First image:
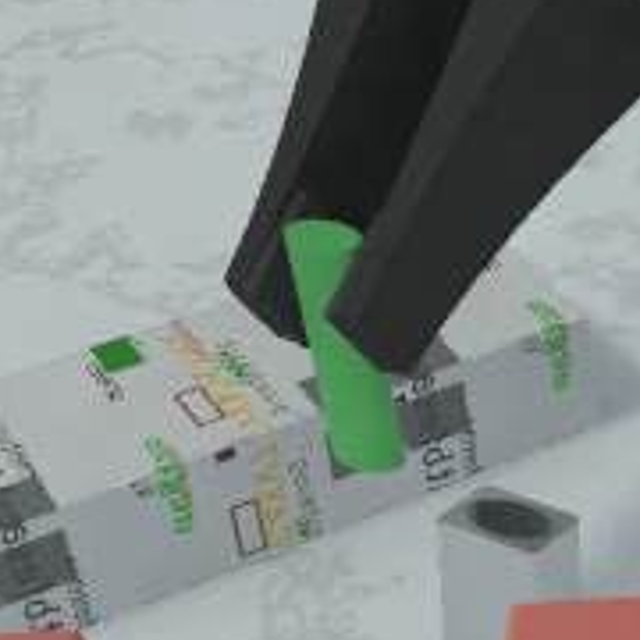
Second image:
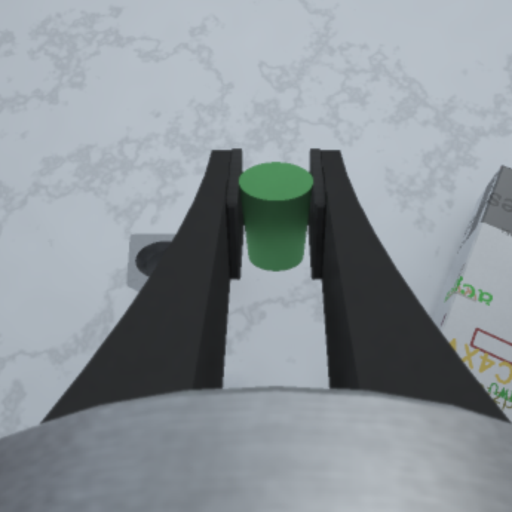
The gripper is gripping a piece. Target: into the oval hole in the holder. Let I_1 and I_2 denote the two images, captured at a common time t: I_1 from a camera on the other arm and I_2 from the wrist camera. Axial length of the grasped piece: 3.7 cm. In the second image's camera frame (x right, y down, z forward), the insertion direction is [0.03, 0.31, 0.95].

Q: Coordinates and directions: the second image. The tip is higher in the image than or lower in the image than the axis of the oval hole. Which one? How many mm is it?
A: 0 mm
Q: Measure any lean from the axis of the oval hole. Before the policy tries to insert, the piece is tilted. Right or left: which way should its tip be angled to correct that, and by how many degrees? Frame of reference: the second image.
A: Right, 1.5 degrees
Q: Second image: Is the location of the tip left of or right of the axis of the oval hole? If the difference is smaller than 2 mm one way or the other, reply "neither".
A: Right
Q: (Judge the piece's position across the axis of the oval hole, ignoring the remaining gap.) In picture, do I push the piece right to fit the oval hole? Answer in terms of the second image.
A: No
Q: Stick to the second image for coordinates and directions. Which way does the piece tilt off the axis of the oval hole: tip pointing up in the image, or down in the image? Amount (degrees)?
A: 8.6° down
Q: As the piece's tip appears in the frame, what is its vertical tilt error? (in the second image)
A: Tip tilted down
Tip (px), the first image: (369, 455)
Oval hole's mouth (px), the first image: (509, 518)
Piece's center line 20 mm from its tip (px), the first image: (344, 340)
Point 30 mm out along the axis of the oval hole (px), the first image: (505, 328)
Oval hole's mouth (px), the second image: (166, 260)
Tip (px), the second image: (276, 255)
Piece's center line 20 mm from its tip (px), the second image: (276, 220)
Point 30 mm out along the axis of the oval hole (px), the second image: (131, 229)
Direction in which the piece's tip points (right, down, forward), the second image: [0.00, 0.45, 0.89]
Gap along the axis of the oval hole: 2 mm
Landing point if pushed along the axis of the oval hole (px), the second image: (276, 257)
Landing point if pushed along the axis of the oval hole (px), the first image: (369, 469)
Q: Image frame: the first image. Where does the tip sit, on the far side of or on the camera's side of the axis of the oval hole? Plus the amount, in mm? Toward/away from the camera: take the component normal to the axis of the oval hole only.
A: 15 mm to the far side
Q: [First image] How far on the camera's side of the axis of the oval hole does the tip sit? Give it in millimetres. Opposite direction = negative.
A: -15
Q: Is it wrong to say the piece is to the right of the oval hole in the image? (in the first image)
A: Yes
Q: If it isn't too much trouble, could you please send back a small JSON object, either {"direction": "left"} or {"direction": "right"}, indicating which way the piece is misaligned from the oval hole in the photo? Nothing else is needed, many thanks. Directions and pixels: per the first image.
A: {"direction": "left"}
